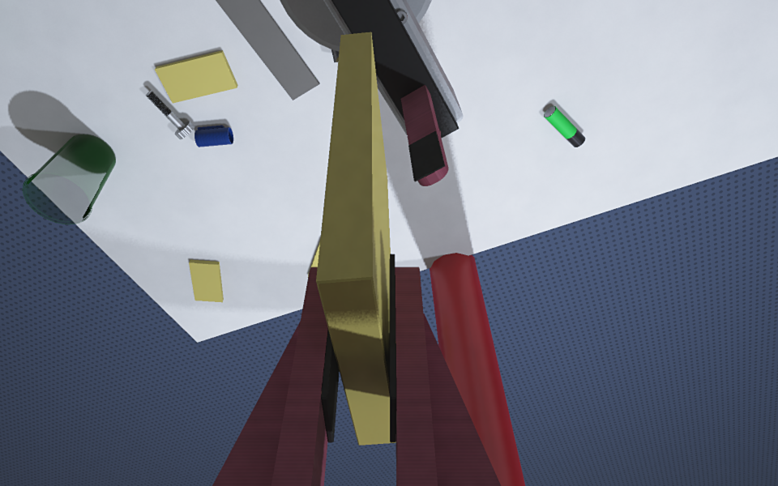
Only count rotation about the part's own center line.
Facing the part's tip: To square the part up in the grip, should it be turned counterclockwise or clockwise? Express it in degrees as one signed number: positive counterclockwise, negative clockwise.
5.1

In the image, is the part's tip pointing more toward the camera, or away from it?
away
